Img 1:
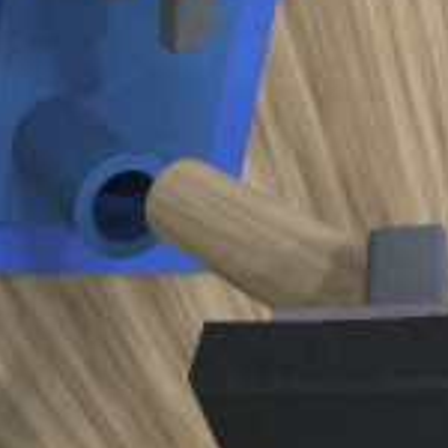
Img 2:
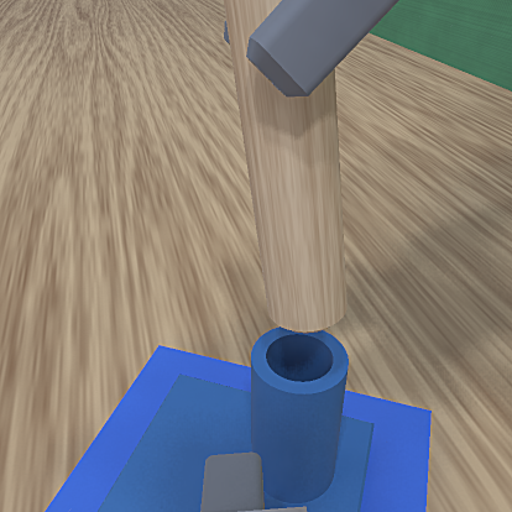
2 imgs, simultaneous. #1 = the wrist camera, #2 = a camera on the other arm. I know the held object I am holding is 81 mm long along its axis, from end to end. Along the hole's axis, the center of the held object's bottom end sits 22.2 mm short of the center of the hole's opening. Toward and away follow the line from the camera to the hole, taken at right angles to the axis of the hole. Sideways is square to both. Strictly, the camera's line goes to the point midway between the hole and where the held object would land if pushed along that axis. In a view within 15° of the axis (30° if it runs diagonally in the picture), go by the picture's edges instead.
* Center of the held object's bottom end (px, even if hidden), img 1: (176, 197)
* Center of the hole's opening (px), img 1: (128, 207)
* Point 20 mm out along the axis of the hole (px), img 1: (176, 248)
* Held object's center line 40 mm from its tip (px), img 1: (351, 295)
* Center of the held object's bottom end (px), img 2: (307, 313)
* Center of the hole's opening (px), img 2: (299, 356)
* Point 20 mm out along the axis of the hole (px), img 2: (303, 288)
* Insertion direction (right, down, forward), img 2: [0.01, 0.84, 0.54]
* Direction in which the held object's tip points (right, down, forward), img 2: [0.14, 0.86, 0.49]
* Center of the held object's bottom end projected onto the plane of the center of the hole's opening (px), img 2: (302, 392)
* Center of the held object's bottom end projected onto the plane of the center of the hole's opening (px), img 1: (122, 156)
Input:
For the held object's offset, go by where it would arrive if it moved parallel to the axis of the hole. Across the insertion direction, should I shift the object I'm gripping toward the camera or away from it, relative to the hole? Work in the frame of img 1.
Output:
I should shift it away from the camera.
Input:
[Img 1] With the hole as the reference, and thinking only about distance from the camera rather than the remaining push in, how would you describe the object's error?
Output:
Closer to the camera than the target
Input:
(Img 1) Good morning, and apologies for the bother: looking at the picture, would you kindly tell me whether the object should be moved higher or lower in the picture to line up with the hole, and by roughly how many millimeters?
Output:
Lower, by 7 mm
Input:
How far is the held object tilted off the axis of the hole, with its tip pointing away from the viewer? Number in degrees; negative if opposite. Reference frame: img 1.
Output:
-7
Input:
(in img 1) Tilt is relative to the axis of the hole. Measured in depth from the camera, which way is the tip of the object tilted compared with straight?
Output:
Toward the camera
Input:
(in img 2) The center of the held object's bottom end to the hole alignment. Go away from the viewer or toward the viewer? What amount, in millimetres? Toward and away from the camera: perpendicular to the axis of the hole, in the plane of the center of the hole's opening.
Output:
Away, 11 mm
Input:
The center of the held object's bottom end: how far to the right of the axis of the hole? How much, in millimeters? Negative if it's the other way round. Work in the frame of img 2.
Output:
1
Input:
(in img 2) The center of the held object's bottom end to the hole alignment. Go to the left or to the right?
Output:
Left
